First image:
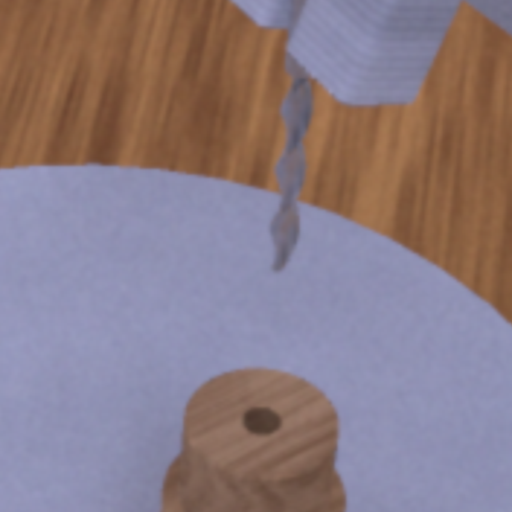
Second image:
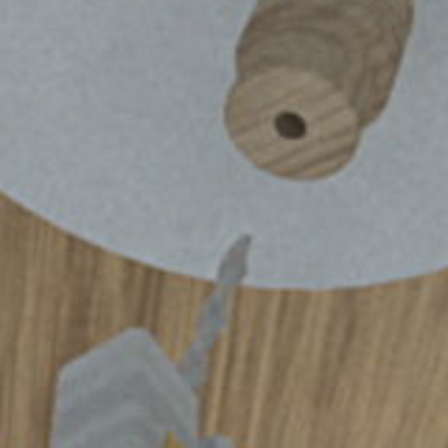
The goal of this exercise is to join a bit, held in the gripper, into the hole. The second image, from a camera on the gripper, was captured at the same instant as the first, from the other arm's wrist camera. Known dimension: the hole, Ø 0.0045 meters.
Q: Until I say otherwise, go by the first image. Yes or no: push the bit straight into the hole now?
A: Yes. It's lined up and straight, so push it straight in.
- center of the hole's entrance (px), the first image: (261, 420)
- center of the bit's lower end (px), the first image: (280, 263)
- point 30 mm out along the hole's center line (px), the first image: (281, 230)
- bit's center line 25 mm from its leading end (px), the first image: (299, 84)
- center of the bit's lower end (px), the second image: (244, 243)
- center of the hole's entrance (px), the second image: (290, 126)
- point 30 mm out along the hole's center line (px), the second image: (228, 275)
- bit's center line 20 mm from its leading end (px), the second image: (194, 364)
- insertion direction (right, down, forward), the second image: [0.30, -0.48, 0.83]
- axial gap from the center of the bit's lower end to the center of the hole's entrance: 25 mm
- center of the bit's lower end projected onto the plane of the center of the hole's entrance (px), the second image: (292, 123)
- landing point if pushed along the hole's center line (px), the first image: (264, 417)
